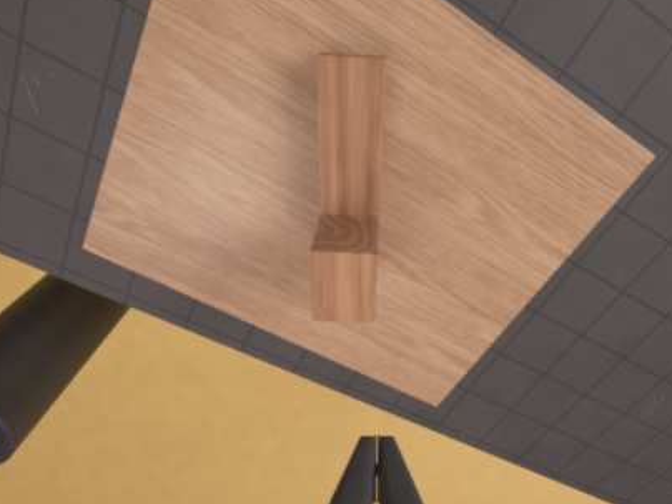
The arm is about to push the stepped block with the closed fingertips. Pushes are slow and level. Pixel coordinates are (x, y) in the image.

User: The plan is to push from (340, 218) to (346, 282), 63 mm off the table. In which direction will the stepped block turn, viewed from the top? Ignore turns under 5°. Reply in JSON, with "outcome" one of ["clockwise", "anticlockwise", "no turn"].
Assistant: {"outcome": "no turn"}
